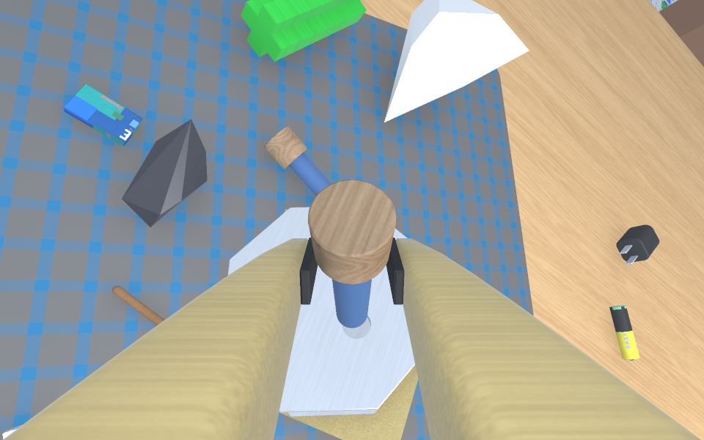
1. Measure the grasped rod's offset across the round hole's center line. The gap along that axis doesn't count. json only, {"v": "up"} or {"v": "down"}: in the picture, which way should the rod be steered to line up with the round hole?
{"v": "up"}

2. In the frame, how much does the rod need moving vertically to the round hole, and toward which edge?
1.9 mm, toward the top edge

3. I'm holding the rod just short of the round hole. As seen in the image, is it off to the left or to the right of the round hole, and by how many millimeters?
To the left, 2.1 mm

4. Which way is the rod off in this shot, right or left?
It's off to the left.

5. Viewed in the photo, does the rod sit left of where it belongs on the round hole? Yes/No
Yes
